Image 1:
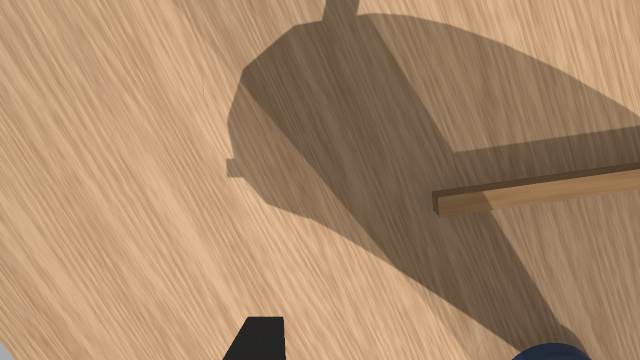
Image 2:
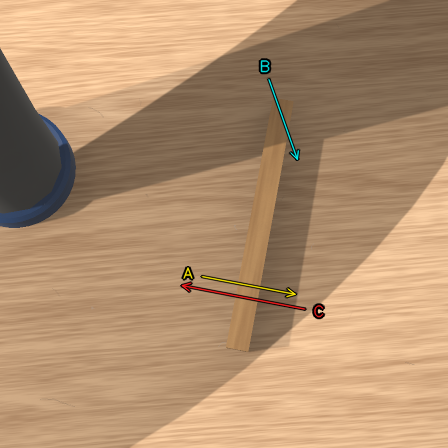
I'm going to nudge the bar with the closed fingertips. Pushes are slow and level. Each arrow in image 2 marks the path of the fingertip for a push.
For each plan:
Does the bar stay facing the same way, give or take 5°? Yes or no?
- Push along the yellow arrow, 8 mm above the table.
No
